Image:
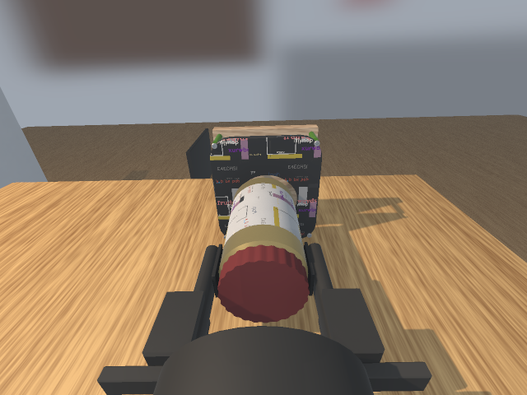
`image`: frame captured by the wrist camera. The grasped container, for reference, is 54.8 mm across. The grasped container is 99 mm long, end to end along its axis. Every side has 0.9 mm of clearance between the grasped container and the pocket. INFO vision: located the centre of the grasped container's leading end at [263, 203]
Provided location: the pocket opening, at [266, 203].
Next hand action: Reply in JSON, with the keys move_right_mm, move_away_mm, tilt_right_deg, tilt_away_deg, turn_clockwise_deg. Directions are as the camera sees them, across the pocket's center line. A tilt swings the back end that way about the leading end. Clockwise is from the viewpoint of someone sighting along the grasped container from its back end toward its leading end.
{"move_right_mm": 3.2, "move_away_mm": 0.7, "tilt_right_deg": 0, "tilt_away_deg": 0, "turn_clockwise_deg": 0}
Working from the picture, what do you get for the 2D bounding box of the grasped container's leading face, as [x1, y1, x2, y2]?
[235, 178, 291, 226]
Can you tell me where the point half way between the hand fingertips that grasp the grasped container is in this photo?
[263, 253]
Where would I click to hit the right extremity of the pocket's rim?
[297, 202]
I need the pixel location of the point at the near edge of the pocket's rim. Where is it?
[266, 175]
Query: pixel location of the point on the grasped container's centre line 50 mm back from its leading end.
[263, 239]
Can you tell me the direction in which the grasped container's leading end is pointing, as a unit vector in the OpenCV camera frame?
[0.00, -0.50, 0.87]
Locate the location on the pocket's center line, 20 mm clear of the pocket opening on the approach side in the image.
[267, 215]
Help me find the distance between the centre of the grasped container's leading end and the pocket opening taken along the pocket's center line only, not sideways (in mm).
2.2 mm
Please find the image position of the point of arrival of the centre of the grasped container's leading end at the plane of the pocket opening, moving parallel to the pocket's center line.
[263, 202]
